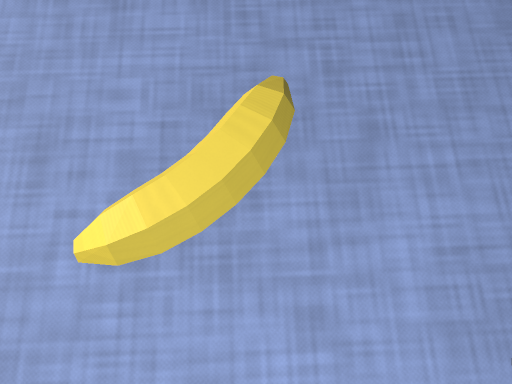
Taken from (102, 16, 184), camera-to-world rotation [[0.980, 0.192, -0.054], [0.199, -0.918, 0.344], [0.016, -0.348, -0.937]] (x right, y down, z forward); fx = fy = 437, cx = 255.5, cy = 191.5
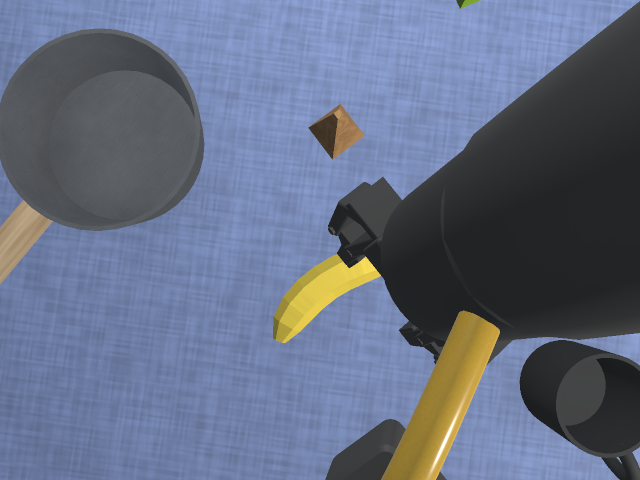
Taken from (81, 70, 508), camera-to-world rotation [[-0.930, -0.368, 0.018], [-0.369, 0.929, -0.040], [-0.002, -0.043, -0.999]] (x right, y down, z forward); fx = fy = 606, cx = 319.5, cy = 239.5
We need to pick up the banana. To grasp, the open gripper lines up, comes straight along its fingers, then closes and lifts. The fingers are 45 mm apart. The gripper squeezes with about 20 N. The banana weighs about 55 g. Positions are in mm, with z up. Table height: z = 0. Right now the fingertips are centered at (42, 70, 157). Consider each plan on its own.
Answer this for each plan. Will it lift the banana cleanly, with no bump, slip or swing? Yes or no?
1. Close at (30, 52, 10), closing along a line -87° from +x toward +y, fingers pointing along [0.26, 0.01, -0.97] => No
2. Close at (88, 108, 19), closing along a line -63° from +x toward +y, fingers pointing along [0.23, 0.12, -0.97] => No
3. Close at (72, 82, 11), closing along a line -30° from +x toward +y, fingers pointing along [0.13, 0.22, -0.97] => Yes
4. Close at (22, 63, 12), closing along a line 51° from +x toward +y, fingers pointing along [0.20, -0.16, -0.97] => No
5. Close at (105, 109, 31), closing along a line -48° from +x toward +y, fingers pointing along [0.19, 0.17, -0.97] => No
